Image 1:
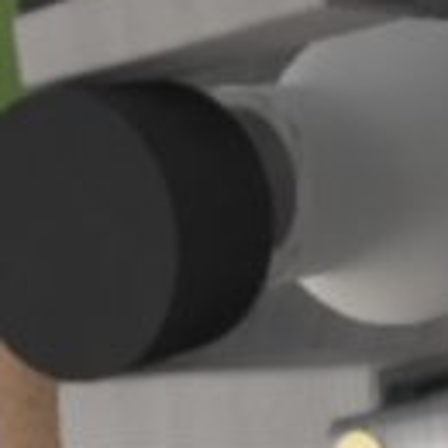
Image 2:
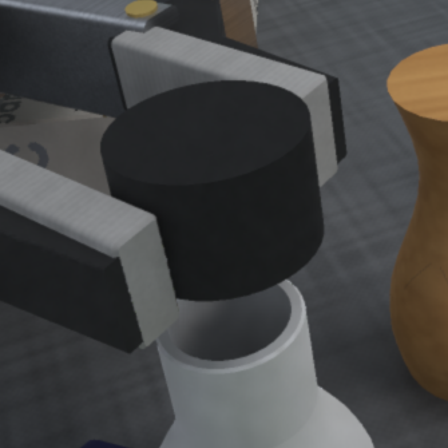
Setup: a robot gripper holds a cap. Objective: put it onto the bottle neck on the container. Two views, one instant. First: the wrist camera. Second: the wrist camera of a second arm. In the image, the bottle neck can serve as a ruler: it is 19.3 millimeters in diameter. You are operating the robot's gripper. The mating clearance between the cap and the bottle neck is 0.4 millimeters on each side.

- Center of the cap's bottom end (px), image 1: [166, 215]
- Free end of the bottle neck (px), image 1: [231, 188]
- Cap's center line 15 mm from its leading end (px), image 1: [67, 236]
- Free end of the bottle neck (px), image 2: [229, 315]
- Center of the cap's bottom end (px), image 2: [226, 239]
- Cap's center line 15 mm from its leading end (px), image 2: [206, 133]
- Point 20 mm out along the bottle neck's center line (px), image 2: [203, 188]
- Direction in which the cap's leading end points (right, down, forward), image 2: [0.09, 0.87, 0.48]
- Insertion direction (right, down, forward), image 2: [0.10, 0.84, 0.53]
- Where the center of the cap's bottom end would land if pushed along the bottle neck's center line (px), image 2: [239, 307]
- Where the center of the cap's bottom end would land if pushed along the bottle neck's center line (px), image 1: [232, 207]
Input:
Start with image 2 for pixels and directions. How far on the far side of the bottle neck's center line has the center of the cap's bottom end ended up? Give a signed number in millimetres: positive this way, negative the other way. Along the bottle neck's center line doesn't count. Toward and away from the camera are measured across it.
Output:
+1
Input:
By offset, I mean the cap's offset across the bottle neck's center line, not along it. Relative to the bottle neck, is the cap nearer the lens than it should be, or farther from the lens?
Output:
Farther
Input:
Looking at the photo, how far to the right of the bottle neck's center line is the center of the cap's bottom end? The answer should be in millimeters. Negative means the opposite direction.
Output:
+1
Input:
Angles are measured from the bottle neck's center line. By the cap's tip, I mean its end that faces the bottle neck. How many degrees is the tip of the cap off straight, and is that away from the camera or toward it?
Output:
3.1°, toward the camera
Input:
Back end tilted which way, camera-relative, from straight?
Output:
Away from the camera.
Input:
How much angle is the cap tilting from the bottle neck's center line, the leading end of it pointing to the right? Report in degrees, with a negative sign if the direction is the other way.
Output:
-0.7
